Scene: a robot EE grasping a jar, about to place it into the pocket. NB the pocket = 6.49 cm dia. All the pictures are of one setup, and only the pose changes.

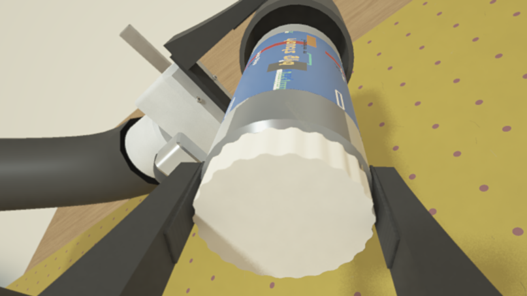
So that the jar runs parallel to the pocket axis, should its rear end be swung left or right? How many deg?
0°
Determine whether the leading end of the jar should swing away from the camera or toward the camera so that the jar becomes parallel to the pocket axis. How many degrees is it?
0°
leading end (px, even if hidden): (295, 74)
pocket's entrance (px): (296, 64)
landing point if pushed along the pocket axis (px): (295, 67)

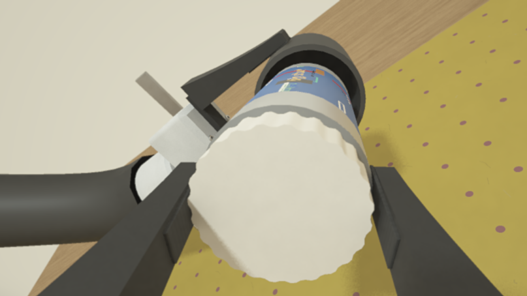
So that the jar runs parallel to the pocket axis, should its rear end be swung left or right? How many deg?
3° right
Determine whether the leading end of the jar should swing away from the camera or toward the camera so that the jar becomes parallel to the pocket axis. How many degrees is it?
5° toward
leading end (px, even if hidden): (306, 109)
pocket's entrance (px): (309, 104)
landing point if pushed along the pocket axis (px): (306, 108)
